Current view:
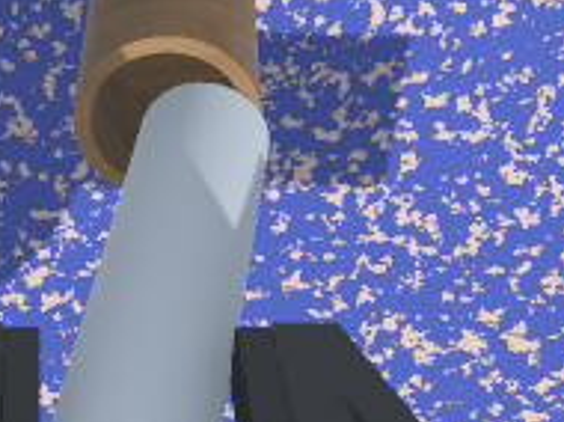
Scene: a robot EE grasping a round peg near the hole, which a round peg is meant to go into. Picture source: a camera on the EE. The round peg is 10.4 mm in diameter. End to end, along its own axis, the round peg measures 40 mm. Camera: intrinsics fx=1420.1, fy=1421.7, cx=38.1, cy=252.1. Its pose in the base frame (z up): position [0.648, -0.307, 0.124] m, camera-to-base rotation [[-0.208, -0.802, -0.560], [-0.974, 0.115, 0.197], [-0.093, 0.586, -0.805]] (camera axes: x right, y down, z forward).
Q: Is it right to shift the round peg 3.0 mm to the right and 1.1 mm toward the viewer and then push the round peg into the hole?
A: Not yet. That move goes the wrong way. Swing the round peg's tail end 7.0° to the right, pivoting on its tip. Move the round peg 3.0 mm to the left and 1.1 mm toward the viewer. Then guide it straight in.
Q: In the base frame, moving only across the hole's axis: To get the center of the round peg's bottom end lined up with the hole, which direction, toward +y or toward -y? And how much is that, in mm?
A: 2.8 mm +y
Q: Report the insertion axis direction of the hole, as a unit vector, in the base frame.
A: [0.00, 0.00, -1.00]
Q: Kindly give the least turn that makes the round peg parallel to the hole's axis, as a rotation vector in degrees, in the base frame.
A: [7, -1, 0]
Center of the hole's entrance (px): (167, 121)
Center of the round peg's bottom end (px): (204, 138)
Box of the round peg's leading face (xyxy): [141, 82, 268, 191]
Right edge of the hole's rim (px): (245, 122)
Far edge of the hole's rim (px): (166, 186)
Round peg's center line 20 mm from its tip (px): (169, 289)
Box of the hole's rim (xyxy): [89, 52, 245, 186]
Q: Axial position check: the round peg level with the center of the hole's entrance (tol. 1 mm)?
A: Yes
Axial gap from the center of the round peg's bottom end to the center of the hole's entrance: 0.8 mm
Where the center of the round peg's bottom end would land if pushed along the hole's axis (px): (204, 133)
